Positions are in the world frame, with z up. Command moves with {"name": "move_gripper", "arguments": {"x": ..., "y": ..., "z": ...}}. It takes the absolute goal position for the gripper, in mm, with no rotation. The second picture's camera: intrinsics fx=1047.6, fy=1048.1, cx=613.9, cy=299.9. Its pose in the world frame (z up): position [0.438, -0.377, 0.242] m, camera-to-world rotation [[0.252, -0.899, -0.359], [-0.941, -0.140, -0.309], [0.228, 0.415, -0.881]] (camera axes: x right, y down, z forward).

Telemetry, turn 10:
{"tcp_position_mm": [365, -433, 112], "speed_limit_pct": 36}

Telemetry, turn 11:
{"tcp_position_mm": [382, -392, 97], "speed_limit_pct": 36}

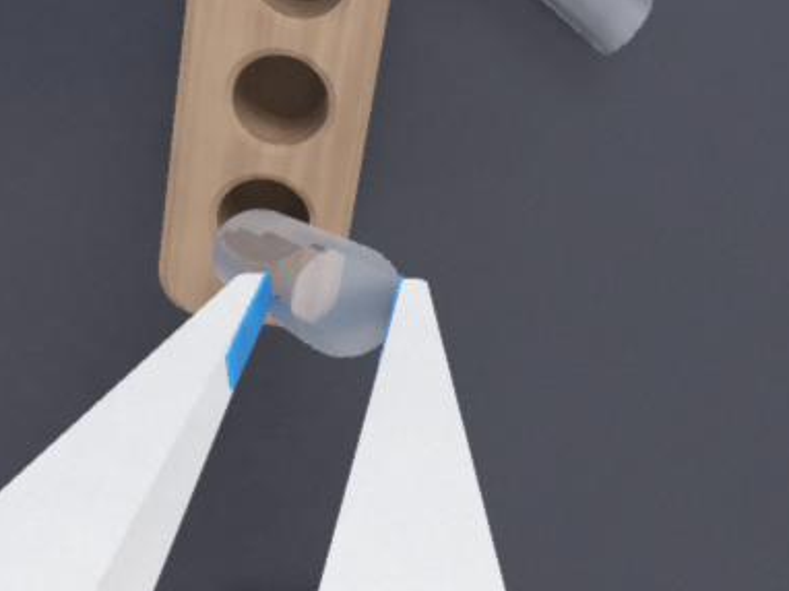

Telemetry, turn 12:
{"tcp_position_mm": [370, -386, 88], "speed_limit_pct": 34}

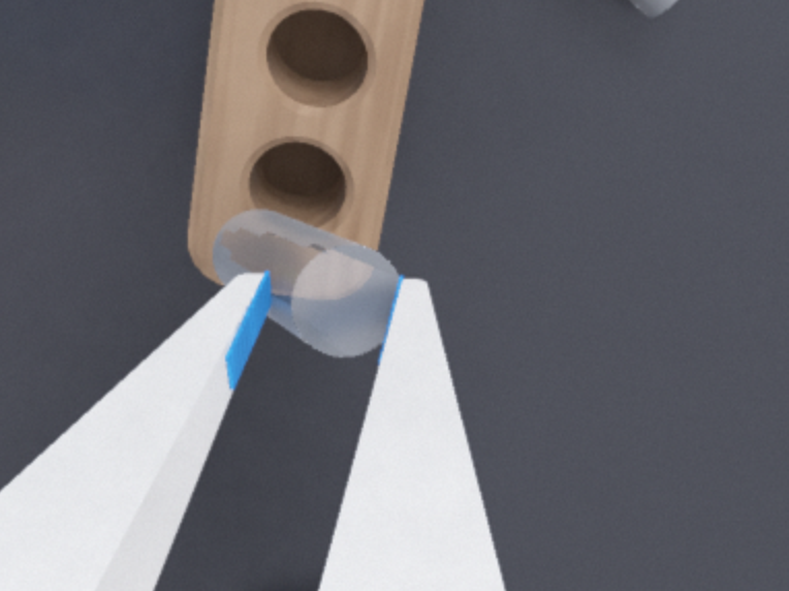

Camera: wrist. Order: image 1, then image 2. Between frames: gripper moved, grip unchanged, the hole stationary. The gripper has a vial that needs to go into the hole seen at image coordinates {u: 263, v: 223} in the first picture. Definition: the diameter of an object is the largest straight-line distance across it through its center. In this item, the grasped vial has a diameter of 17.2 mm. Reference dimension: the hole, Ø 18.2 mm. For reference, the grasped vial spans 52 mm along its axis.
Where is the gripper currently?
[370, -386, 88]
